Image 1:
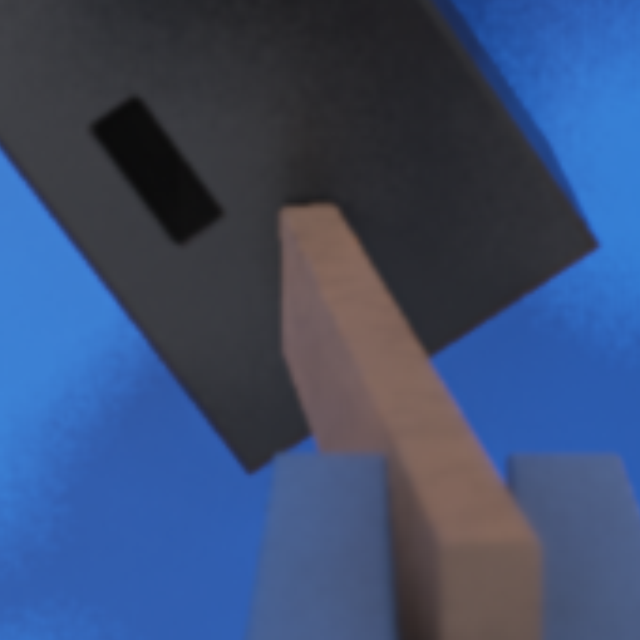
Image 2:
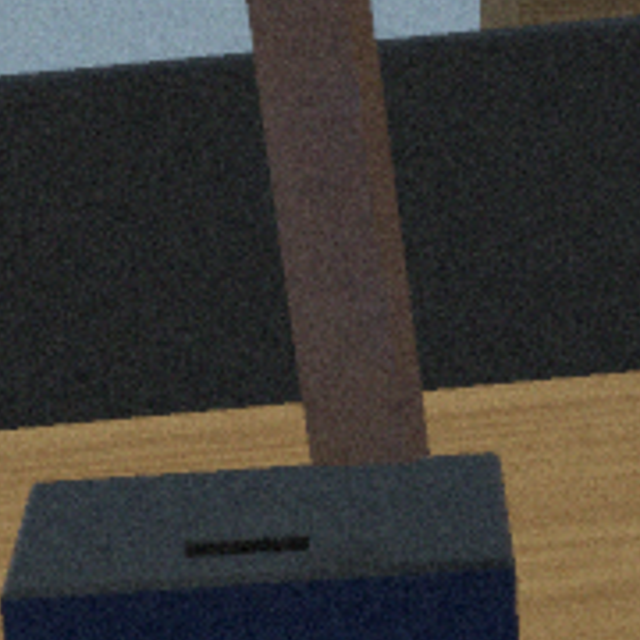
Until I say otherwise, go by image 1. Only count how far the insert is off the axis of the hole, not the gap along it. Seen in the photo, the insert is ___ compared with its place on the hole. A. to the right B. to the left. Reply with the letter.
A
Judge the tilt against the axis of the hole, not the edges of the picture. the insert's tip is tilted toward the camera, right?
no
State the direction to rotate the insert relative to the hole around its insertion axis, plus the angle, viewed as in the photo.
counterclockwise, 34°
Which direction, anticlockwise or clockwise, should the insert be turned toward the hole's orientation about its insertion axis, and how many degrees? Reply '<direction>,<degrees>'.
anticlockwise,34
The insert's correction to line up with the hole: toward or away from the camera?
Toward
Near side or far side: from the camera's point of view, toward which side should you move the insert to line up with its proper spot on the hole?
Near side
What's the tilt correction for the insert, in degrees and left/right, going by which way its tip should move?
3° right
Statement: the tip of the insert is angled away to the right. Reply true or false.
false
